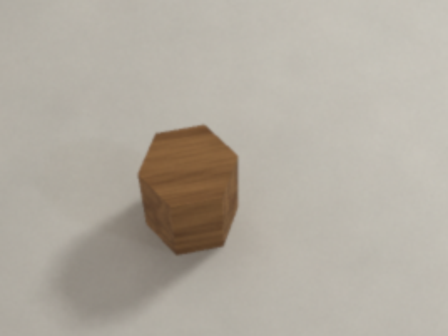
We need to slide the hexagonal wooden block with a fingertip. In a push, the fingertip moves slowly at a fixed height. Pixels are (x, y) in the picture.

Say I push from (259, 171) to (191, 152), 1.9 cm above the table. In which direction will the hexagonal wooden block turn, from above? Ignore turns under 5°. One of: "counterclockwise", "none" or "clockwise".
counterclockwise
